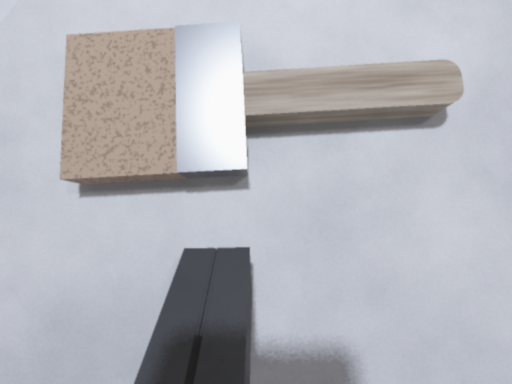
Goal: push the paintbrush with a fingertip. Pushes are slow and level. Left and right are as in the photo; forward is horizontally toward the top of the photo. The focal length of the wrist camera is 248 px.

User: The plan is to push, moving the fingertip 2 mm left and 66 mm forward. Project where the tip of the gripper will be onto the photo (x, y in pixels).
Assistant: (216, 103)

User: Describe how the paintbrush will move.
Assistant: It slides along with almost no turn.

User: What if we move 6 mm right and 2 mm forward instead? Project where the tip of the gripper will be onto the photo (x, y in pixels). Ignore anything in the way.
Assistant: (236, 264)
